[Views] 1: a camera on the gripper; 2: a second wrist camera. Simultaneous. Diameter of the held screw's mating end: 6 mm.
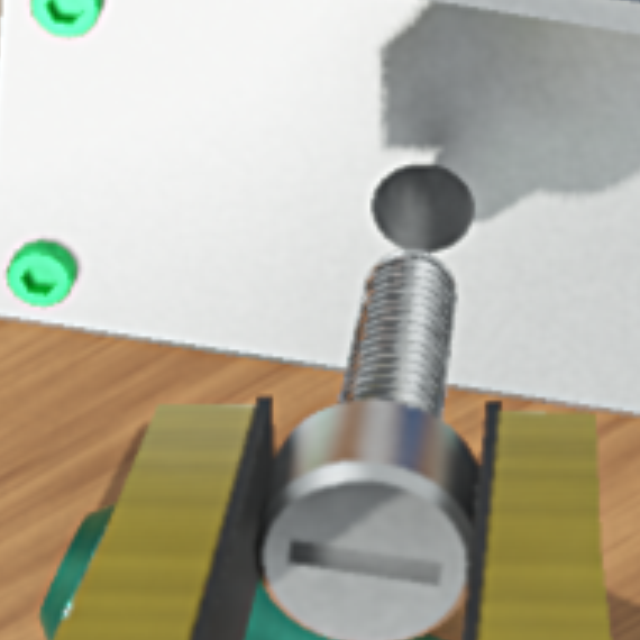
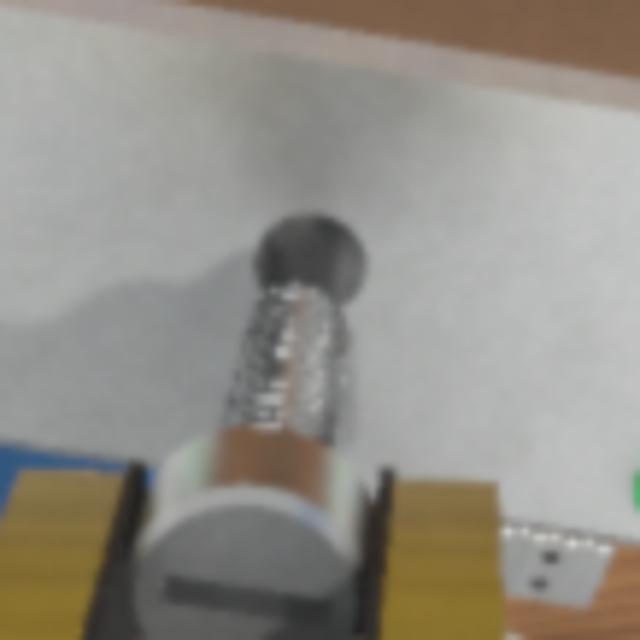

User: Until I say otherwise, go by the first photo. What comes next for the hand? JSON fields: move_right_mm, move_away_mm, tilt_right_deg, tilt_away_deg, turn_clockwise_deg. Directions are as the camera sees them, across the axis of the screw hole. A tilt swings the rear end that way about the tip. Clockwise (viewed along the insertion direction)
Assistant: {"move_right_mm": -0.1, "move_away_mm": -0.4, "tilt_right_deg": 0, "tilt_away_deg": 0, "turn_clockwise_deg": 0}
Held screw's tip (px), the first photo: (410, 288)
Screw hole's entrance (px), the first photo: (422, 208)
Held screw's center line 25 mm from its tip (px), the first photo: (366, 553)
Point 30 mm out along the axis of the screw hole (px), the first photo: (374, 500)
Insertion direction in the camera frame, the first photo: [0.01, -0.38, 0.92]
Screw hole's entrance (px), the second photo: (310, 265)
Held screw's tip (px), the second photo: (296, 330)
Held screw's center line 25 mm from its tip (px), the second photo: (247, 591)
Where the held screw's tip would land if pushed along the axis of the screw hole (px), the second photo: (310, 259)
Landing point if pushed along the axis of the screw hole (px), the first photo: (423, 214)
